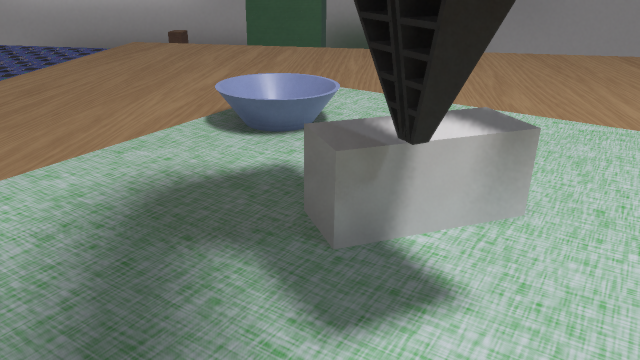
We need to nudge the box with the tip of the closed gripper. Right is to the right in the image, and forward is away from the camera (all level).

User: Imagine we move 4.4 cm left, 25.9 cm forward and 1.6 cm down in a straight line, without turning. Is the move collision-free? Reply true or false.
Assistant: true
